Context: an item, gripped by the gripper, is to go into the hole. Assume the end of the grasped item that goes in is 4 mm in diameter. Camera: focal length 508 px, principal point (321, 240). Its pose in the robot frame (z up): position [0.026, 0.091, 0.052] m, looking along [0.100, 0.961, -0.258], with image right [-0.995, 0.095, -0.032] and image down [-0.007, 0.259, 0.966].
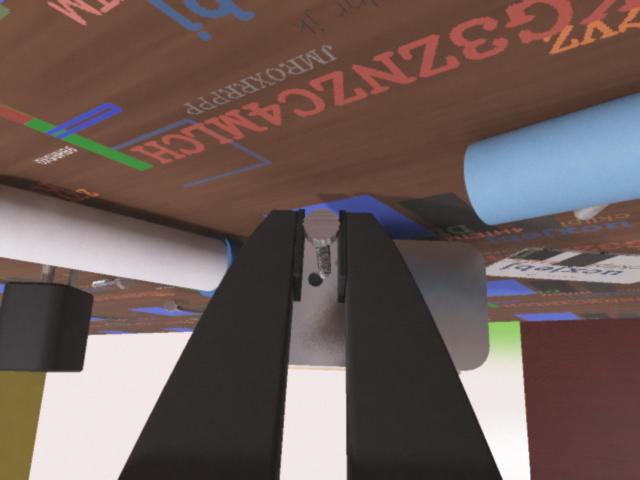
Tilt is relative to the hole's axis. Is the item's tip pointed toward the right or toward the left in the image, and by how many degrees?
Toward the right, 3°
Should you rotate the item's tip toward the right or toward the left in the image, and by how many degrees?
Toward the left, 3°
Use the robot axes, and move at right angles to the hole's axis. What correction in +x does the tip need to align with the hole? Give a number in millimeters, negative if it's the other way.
+2.9
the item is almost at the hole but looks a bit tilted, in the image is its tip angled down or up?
its tip is angled down.
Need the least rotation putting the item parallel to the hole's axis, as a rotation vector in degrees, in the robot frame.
[-11, 1, -3]
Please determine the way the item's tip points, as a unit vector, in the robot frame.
[0.05, 0.98, 0.19]
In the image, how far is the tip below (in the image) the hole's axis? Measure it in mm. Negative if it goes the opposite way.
-0.7
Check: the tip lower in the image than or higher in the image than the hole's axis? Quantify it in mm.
Higher, 0.7 mm
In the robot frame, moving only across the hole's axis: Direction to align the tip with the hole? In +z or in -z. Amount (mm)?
+z, 0.8 mm
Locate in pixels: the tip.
(324, 272)
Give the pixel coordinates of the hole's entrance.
(315, 279)
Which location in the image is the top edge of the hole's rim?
(315, 271)
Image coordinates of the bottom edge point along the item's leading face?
(324, 278)
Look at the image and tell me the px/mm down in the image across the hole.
3.0
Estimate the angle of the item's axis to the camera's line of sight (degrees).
23 degrees
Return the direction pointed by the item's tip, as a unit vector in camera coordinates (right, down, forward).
[0.04, 0.44, 0.90]
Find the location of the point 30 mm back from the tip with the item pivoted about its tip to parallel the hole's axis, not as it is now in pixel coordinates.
(326, 250)
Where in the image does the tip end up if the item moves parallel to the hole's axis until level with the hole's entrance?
(324, 277)
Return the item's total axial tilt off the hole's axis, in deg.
12 degrees
